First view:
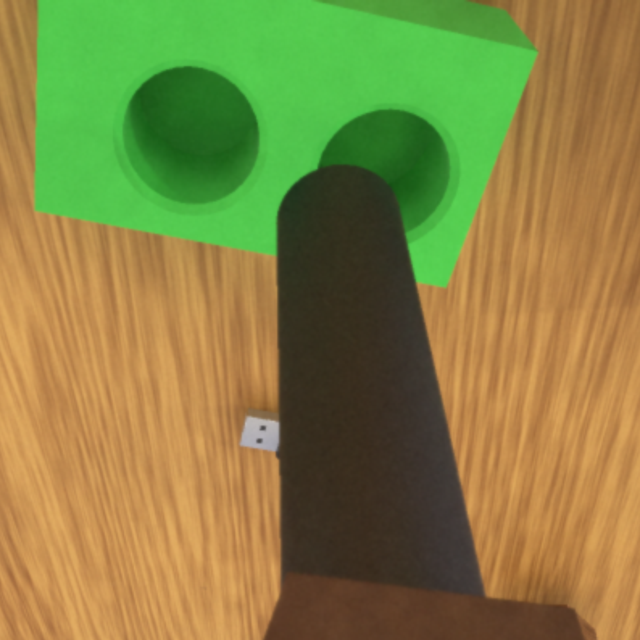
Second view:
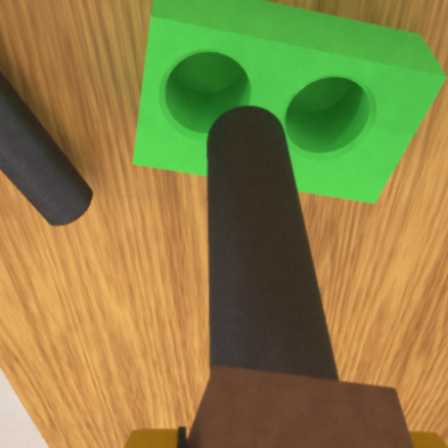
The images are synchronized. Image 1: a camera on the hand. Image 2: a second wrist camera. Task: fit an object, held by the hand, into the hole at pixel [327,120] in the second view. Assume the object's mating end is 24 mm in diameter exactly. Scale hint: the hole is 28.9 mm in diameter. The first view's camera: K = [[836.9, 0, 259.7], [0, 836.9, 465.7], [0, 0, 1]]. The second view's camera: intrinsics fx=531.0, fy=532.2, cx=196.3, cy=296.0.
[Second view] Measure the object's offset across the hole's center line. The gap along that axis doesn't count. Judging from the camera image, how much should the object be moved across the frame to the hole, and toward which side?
27 mm toward the right
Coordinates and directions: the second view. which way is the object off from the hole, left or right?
left
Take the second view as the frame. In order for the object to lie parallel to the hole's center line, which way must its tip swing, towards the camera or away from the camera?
towards
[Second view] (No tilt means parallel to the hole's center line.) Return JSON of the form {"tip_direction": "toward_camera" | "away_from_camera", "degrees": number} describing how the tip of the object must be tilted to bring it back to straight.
{"tip_direction": "toward_camera", "degrees": 3.6}
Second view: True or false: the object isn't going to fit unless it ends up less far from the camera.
False
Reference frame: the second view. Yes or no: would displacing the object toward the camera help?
No
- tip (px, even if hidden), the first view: (337, 218)
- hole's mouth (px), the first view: (190, 142)
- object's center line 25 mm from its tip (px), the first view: (345, 290)
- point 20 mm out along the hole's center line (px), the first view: (182, 181)
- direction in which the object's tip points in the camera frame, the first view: [0.01, -0.71, 0.70]
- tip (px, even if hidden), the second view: (245, 139)
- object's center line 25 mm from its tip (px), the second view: (250, 185)
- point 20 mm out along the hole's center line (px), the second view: (337, 154)
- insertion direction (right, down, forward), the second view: [0.00, -0.76, 0.65]
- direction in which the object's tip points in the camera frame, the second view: [0.01, -0.71, 0.70]
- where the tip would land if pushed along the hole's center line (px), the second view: (241, 102)
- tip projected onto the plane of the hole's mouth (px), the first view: (331, 173)
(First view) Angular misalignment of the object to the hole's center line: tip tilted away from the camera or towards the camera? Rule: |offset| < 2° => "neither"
towards
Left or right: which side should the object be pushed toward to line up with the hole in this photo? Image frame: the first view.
left
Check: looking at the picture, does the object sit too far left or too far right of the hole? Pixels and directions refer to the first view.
Too far right
